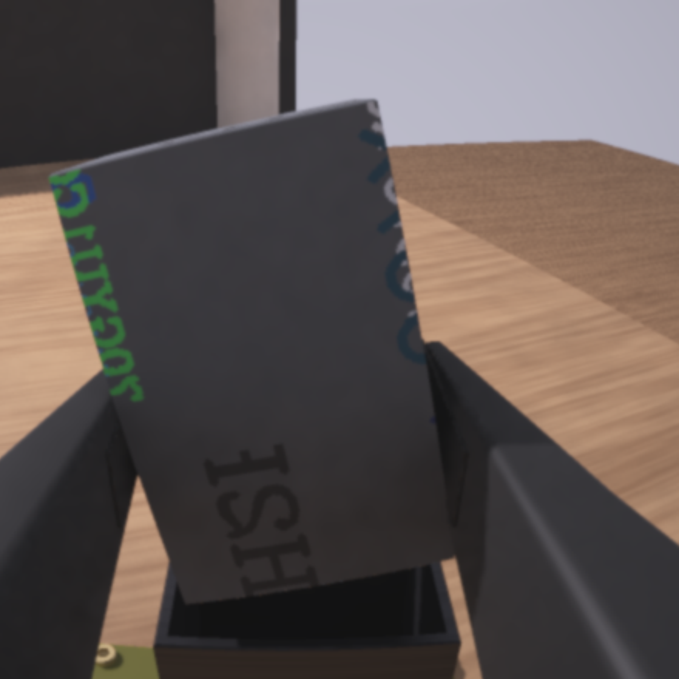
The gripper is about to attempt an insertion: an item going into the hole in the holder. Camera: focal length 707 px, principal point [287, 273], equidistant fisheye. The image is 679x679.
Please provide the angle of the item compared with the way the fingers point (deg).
96 degrees
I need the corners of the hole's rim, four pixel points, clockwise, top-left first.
[188, 510], [417, 509], [447, 633], [167, 636]
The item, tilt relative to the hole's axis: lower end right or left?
right
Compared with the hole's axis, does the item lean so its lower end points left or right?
right
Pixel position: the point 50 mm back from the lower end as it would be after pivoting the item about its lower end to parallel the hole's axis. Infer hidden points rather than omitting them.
[323, 242]
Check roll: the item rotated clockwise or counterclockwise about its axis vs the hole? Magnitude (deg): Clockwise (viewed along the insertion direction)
0 degrees
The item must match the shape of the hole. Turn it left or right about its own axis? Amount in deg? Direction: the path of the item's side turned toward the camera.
0 degrees
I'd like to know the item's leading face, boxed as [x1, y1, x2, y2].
[186, 465, 455, 605]
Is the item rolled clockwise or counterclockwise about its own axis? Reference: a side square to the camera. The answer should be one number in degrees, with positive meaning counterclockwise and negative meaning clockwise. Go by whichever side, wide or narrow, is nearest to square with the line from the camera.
-6
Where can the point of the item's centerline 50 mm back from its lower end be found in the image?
[245, 240]
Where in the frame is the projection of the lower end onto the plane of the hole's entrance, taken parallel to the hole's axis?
[315, 569]
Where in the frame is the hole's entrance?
[305, 569]
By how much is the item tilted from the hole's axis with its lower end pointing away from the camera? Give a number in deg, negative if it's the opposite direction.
-6
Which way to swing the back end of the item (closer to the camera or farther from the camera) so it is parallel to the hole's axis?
closer
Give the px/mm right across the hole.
5.8
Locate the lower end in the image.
[316, 532]
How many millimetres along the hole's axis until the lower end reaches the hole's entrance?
9 mm
